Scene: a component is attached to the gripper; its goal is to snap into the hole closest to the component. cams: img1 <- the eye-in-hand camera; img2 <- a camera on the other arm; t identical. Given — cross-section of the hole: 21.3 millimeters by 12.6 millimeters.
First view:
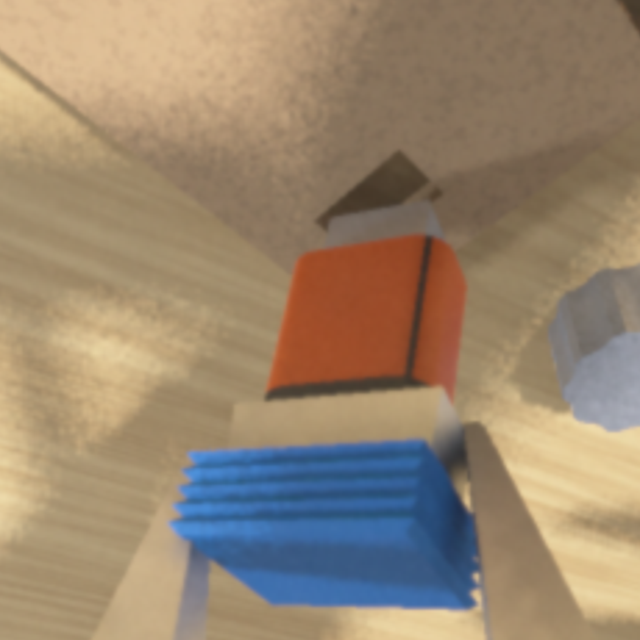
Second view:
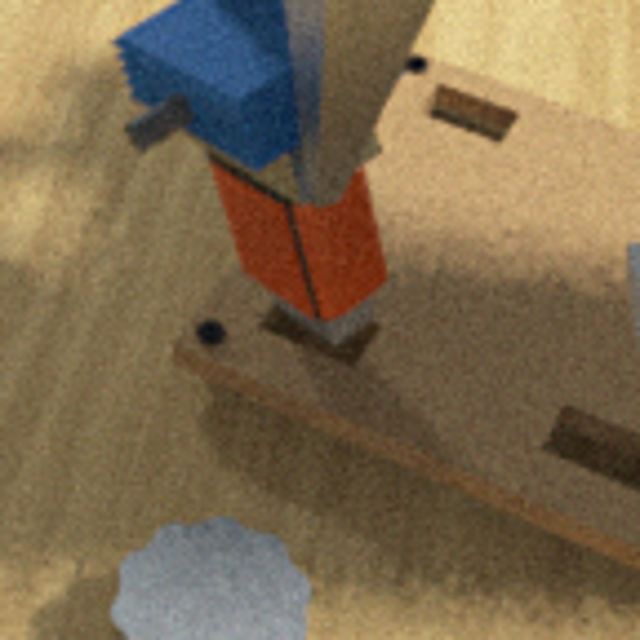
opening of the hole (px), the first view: x=377, y=207
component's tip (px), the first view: x=389, y=227
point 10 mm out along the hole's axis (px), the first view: x=379, y=241
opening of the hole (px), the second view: x=319, y=326
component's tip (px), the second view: x=325, y=312
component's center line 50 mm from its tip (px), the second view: x=269, y=105
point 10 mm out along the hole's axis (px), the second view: x=322, y=293
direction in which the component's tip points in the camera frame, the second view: [0.21, 0.69, 0.69]
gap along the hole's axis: 6.4 mm
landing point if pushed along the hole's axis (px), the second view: x=323, y=333
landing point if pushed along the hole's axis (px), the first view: x=387, y=206
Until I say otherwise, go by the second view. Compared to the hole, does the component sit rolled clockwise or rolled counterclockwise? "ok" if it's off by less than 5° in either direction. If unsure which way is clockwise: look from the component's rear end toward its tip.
clockwise
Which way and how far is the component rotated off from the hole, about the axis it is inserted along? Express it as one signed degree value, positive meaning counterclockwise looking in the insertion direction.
-22°
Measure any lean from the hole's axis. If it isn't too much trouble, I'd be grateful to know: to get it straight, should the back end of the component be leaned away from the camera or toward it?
Toward
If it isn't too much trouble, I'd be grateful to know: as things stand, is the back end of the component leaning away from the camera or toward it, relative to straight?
Away
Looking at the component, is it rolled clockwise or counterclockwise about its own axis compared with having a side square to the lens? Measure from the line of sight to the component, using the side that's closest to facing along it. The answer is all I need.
counterclockwise
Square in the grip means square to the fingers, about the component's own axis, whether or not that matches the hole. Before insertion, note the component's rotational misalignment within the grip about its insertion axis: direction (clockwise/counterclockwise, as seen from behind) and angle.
Counterclockwise, 15°
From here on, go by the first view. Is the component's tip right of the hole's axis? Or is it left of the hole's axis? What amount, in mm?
right, 1.8 mm
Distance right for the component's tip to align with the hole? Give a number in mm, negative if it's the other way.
-1.8
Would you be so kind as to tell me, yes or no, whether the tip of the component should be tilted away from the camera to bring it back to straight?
Yes
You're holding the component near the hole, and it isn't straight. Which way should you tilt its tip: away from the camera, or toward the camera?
away
